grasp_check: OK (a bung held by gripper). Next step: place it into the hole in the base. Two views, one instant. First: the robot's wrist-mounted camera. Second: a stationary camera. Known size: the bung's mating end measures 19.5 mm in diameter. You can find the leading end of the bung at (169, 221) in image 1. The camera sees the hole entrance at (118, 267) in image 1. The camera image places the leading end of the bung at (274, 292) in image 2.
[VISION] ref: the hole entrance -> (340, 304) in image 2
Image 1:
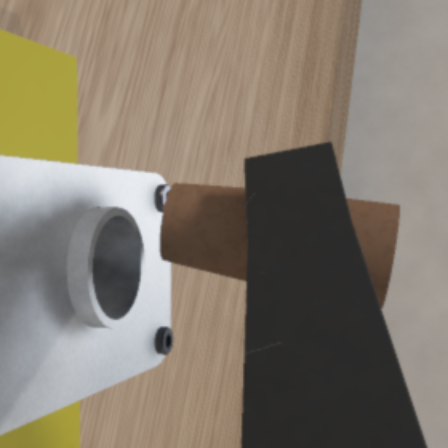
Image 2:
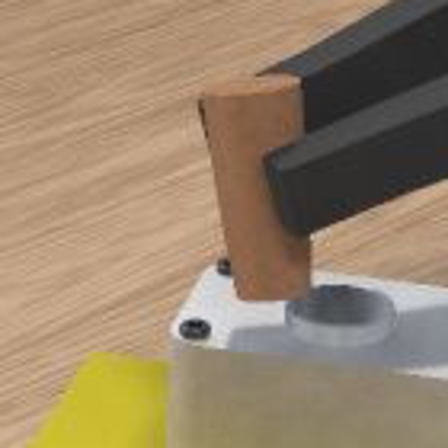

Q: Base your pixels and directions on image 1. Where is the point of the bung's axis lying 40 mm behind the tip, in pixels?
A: (367, 253)

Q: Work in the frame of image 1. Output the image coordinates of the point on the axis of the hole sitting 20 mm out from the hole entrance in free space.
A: (216, 270)

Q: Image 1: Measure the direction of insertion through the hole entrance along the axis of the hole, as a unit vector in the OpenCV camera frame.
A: [-0.93, -0.02, 0.36]

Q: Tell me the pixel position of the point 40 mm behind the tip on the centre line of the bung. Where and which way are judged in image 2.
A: (253, 105)

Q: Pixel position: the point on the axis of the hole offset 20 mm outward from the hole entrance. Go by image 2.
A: (346, 218)

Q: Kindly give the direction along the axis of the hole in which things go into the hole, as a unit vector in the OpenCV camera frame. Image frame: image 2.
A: [-0.08, 0.94, 0.33]

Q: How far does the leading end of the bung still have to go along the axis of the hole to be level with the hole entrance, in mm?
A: 5.1 mm

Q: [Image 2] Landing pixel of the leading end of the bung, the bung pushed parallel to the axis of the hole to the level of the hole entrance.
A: (273, 313)

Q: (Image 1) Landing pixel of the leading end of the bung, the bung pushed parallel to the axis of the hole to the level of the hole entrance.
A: (147, 221)

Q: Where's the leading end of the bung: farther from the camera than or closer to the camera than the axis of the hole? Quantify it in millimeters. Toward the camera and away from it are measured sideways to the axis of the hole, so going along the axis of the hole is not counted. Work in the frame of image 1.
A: farther, 12.3 mm

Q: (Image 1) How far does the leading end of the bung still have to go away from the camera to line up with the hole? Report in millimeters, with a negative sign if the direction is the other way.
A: -12.3

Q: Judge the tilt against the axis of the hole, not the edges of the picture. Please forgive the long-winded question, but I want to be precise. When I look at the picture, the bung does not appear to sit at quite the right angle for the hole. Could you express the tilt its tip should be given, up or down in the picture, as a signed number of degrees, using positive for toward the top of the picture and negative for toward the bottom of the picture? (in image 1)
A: -8°

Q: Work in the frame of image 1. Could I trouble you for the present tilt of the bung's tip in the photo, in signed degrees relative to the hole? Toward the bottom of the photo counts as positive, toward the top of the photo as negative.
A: -8°

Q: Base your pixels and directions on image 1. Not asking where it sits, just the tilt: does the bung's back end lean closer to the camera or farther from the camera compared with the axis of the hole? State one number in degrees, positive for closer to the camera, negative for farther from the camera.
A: -12

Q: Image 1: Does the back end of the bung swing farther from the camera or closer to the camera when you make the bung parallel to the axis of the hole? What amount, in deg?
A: closer, 12°

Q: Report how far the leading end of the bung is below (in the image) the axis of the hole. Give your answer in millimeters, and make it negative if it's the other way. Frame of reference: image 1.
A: -9.2
